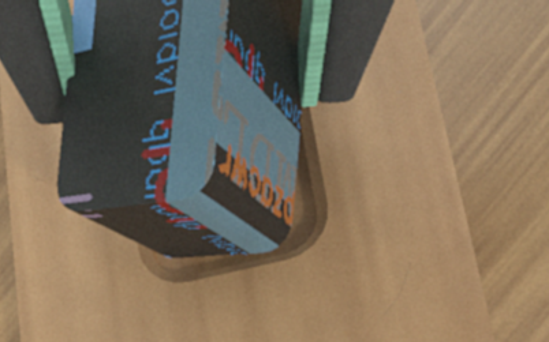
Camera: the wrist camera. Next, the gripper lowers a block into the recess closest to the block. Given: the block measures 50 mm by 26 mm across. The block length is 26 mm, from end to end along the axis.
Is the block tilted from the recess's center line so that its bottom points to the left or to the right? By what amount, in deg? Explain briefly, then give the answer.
Bottom at x=229, y=108
20 mm back along its center line: x=165, y=45
If it were straight, that would be at x=201, y=25
The difference has a component of 41.4 px to the left
At about 7.22 px/mm, that's 41.4 / 7.22 = 5.7 mm
Its upper end leans asin(5.7 / 20) = 17° that way, so its bottom points to the right
=> 17 degrees right
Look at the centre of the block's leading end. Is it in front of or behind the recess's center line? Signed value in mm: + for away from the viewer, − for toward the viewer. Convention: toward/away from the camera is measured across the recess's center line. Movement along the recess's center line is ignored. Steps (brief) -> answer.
Bottom at x=229, y=108, recess at x=213, y=121
Gap along the axis ≈ 7.0 mm
Pushed straight in, it lands at x=237, y=131
Its miss has a component of 18.2 px toward the viewer
Scale that way ≈ 4.95 px/mm
Offset = 18.2 / 4.95 = 3.7 mm
=> -3.7
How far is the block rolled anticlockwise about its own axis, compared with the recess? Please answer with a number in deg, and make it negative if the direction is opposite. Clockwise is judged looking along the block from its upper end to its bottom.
-15
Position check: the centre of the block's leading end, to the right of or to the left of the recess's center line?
right
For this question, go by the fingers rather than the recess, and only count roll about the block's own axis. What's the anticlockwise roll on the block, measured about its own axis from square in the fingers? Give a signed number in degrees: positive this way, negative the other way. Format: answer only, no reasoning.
-10
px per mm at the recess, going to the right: 5.7
